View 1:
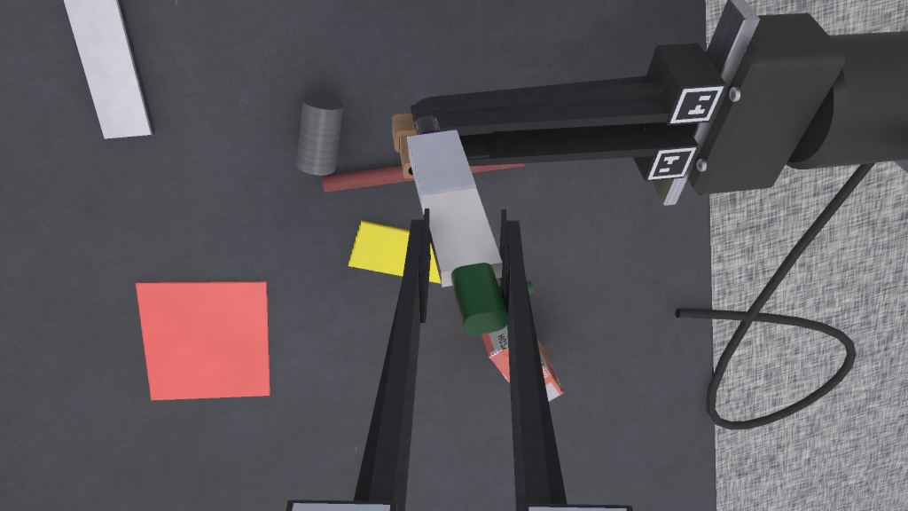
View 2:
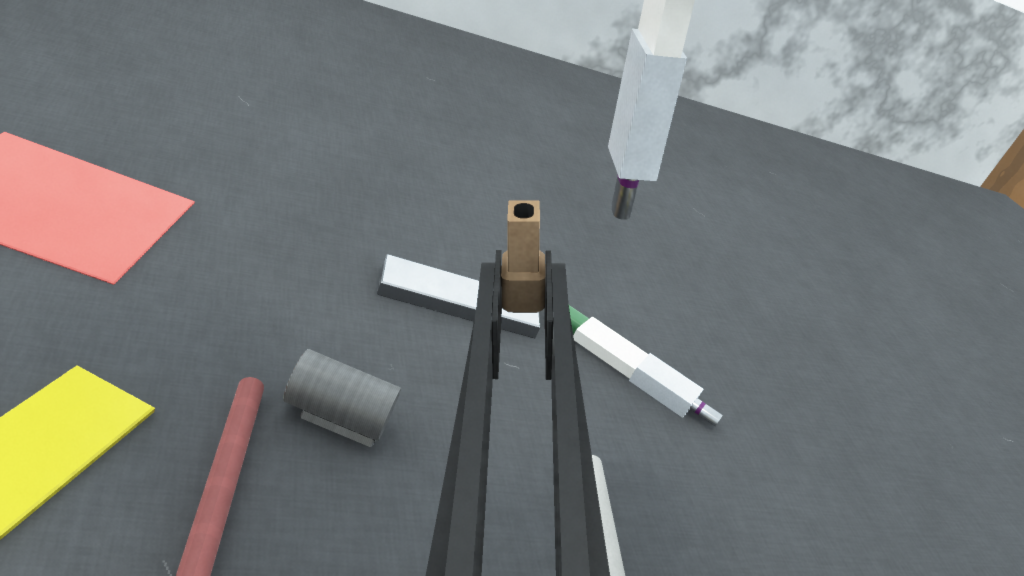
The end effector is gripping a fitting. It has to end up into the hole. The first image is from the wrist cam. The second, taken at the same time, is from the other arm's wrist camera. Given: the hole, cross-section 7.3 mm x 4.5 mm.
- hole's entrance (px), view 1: (419, 170)
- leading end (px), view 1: (426, 121)
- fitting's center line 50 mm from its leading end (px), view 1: (458, 228)
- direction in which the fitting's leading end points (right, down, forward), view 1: [-0.20, -0.68, 0.70]
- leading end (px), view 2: (620, 212)
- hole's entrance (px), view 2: (523, 210)
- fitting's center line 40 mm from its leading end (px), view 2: (661, 32)
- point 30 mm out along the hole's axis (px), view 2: (524, 78)
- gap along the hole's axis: 0 mm
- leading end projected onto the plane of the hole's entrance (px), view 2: (620, 213)
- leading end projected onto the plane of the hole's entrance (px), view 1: (425, 120)

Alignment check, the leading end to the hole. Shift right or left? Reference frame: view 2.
left

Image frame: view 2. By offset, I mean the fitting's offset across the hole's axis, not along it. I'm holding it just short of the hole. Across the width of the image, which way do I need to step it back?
To the left.

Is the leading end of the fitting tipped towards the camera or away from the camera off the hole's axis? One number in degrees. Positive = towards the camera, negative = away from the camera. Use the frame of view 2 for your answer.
-1

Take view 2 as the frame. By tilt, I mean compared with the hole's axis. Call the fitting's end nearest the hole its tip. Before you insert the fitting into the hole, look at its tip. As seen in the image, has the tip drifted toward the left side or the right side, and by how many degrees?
The left side, 7 degrees

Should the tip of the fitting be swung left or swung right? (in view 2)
It should be swung right.
